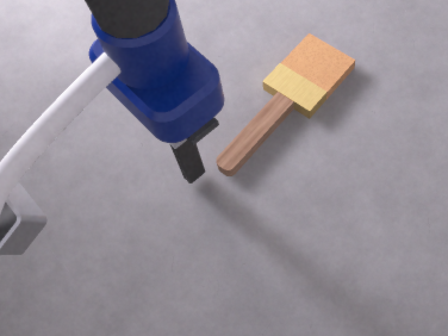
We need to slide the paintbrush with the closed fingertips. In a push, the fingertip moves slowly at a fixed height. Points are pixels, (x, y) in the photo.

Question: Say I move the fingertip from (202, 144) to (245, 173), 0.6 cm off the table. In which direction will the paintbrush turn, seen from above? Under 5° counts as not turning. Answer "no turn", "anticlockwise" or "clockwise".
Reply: anticlockwise
